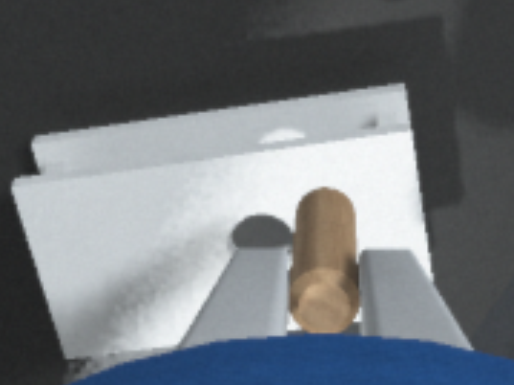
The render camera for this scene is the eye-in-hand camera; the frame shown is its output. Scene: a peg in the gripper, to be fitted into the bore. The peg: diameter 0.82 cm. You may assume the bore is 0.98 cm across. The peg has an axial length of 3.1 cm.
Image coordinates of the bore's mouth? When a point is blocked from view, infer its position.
[262, 243]

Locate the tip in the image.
[325, 212]

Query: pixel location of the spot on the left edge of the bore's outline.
[230, 242]

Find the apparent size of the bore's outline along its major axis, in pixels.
64 px

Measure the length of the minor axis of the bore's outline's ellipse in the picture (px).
54 px

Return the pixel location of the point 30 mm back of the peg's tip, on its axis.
[323, 303]

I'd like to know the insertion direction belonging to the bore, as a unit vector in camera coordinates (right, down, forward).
[0.00, -0.45, 0.89]

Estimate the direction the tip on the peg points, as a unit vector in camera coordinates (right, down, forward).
[0.01, -0.27, 0.96]

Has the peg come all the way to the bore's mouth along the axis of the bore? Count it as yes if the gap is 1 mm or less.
no

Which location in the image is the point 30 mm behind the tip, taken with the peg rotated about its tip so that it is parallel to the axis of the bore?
[325, 348]

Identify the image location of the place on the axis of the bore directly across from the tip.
[257, 297]

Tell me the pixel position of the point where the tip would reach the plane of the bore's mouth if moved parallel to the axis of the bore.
[325, 162]

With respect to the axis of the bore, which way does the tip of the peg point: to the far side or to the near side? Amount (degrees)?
far side, 11 deg

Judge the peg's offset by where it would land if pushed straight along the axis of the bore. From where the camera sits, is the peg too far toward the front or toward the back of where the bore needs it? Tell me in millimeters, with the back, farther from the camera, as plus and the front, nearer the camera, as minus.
-14.5 mm
